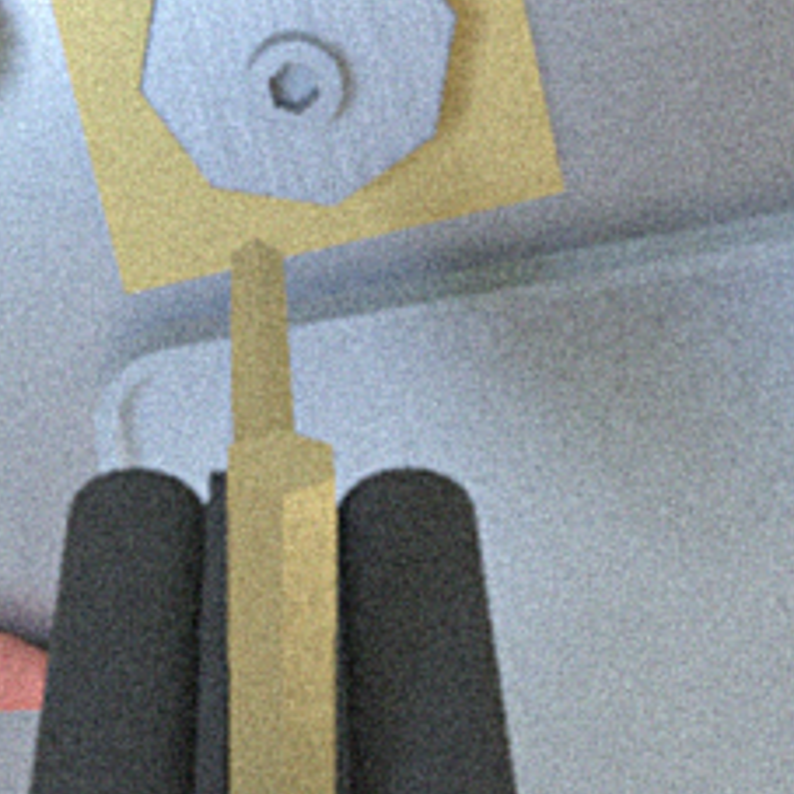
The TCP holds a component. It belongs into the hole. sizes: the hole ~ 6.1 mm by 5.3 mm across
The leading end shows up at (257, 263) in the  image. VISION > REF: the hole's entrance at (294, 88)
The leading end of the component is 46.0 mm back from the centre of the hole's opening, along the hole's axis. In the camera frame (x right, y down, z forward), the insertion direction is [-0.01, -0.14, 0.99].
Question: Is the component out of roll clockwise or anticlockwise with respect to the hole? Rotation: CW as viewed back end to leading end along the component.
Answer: clockwise
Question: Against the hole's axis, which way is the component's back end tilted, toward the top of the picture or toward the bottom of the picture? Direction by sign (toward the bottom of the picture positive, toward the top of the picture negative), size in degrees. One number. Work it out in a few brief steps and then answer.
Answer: Leading end at (257, 263)
50 mm back along its center line: (269, 613)
If it were straight, that would be at (266, 513)
The difference has a component of 103.9 px toward the bottom of the picture
At about 15.34 px/mm, that's 103.9 / 15.34 = 6.8 mm
Its back end leans asin(6.8 / 50) = 8° that way, so its leading end points toward the top of the picture
Answer: 8
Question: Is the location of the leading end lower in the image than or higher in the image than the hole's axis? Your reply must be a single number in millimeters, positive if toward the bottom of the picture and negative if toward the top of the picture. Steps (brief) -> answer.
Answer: Leading end at (257, 263), hole at (294, 88)
Gap along the axis ≈ 46.0 mm
Pushed straight in, it lands at (252, 142)
Its miss has a component of 54.0 px toward the bottom of the picture
Scale that way ≈ 8.49 px/mm
Offset = 54.0 / 8.49 = 6.4 mm
Answer: 6.4
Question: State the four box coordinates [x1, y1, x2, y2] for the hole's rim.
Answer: [269, 63, 318, 112]
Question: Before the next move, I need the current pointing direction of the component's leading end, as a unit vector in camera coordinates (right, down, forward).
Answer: [-0.02, -0.27, 0.96]
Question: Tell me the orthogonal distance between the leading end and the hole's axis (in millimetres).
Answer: 8.0
